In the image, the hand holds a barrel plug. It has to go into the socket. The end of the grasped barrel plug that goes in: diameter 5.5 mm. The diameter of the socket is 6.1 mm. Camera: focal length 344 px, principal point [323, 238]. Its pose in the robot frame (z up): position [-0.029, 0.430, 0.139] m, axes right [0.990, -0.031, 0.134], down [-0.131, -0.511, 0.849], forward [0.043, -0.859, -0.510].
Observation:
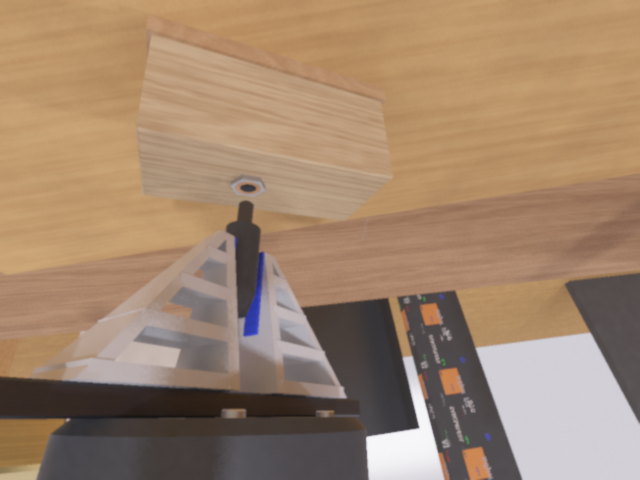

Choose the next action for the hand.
Tilt the barrel plug's tail end 5° right and 5° away from the camera, pivoting on its tip. Then guide it straight in.
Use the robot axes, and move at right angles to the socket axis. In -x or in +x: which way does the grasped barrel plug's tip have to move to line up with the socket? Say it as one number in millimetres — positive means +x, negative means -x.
0.4
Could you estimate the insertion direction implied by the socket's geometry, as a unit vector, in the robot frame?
[0.07, 0.16, -0.98]
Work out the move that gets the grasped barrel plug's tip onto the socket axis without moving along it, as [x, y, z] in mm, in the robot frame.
[0.4, -0.6, -0.1]
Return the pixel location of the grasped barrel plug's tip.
[246, 203]
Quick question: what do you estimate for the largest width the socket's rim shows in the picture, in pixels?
17
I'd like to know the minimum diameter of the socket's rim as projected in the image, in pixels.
8
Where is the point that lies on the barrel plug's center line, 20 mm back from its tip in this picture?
[240, 252]
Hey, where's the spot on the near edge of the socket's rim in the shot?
[248, 184]
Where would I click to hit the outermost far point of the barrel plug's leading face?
[246, 205]
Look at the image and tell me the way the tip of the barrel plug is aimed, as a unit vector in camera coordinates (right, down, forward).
[-0.01, -0.89, 0.46]
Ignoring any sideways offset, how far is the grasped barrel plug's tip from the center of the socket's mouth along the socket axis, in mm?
6.5 mm
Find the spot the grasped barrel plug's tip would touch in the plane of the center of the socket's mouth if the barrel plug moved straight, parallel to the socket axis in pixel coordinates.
[246, 187]
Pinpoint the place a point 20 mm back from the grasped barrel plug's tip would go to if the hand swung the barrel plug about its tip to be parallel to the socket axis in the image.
[245, 254]
